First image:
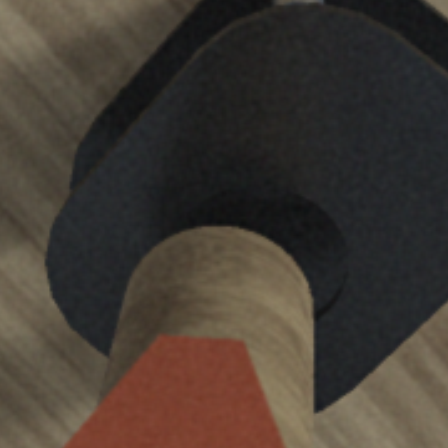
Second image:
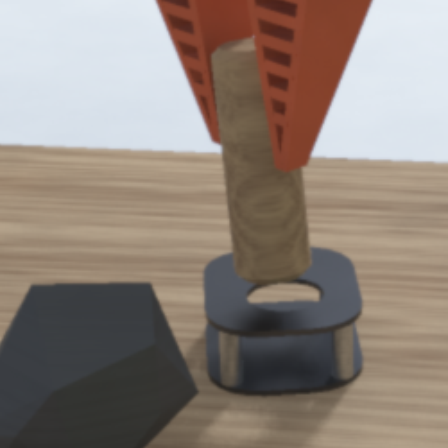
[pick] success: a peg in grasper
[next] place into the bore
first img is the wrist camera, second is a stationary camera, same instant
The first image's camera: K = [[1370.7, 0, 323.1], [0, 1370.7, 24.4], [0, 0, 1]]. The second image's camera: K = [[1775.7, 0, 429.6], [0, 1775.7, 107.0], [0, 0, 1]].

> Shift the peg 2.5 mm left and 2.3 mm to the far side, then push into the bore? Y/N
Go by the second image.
No. That move goes the wrong way. Swing the peg's rear end 4 degrees right and 5 degrees to the near side, pivoting on its tip. Shift the peg 2.5 mm right and 2.3 mm to the far side. Then guide it straight in.
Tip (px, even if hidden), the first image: (219, 301)
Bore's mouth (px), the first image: (258, 263)
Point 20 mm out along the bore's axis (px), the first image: (248, 396)
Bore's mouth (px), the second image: (285, 294)
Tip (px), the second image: (274, 274)
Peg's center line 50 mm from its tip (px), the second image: (252, 64)
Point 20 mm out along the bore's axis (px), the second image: (283, 214)
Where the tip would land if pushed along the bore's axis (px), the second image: (274, 298)
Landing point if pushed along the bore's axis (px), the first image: (224, 263)
